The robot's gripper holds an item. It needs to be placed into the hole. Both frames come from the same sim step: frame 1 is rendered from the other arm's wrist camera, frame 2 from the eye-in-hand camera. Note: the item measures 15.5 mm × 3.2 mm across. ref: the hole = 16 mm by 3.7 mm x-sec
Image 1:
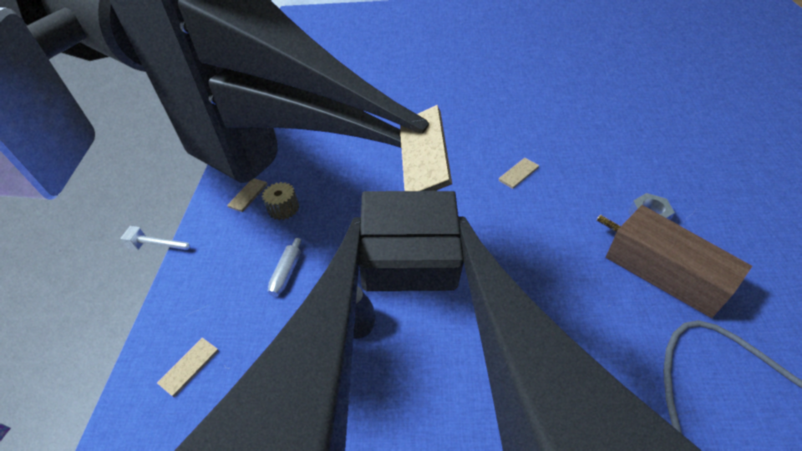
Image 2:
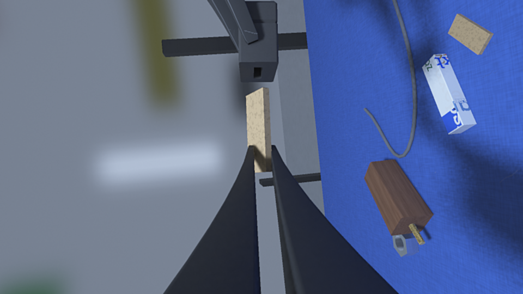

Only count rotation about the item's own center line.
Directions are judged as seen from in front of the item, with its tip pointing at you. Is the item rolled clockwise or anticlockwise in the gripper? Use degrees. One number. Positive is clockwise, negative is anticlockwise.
-29

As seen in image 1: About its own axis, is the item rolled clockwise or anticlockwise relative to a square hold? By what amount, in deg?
29 degrees anticlockwise

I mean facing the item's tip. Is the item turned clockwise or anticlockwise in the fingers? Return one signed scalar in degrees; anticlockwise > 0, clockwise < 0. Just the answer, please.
29

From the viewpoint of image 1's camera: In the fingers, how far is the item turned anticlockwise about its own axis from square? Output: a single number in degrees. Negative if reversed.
29
